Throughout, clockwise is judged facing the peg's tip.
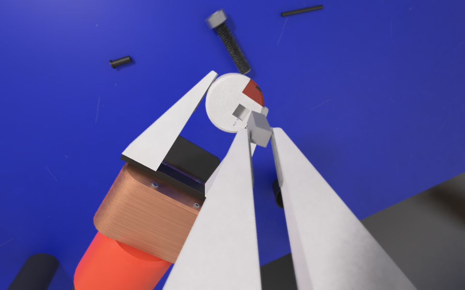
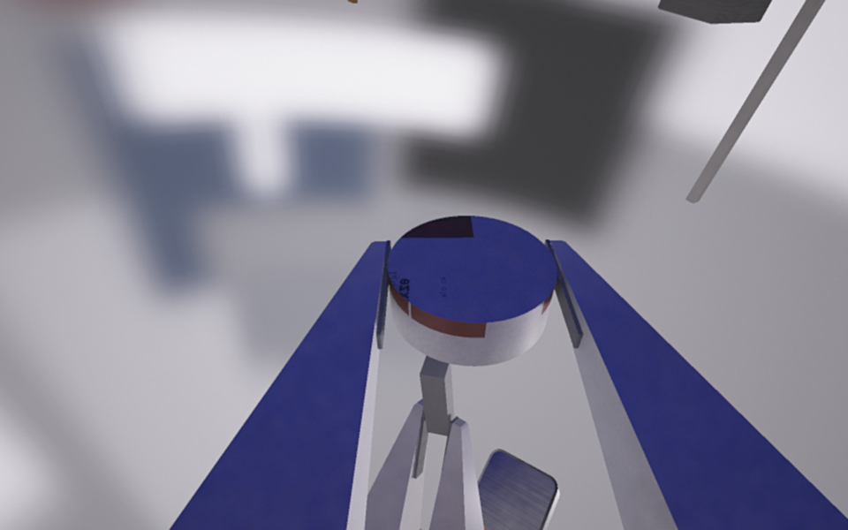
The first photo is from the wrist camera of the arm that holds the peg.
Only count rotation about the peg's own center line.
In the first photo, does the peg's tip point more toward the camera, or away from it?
Away
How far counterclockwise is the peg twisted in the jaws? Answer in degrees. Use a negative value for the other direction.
21
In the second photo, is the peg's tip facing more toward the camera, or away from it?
Toward
